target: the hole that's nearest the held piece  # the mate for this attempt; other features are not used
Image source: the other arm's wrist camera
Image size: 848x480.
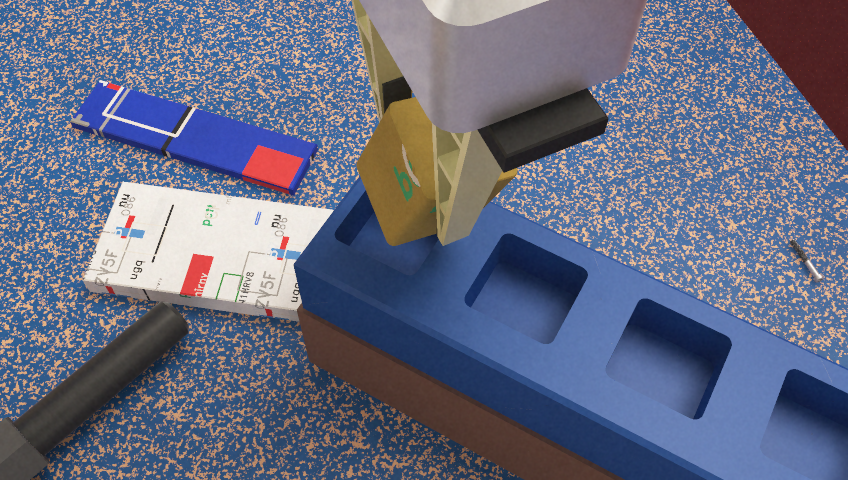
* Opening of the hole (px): (395, 222)
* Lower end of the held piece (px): (413, 192)
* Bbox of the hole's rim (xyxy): [331, 171, 458, 278]
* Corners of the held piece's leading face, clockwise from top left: (353, 161), (437, 140), (472, 222), (388, 248)
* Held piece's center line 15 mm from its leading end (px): (427, 175)
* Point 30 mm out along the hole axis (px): (394, 175)
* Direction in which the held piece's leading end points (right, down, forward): [-0.31, 0.34, 0.89]
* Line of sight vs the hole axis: 32.8°
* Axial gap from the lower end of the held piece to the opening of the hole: 22.6 mm
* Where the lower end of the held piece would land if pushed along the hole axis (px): (413, 226)
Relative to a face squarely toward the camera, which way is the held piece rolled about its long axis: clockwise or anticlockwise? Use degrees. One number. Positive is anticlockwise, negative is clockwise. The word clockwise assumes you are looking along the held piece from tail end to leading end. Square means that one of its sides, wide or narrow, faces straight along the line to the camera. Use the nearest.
-33.5
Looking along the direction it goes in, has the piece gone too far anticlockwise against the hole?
No
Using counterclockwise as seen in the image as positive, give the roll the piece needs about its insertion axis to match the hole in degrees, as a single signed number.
35.6
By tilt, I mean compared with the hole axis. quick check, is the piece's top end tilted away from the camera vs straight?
no
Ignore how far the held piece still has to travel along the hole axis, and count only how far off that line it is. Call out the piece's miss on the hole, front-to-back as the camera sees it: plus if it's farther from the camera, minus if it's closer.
-1.9 mm
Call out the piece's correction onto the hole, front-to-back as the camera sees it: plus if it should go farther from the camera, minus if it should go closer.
+1.9 mm
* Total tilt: 20.0°
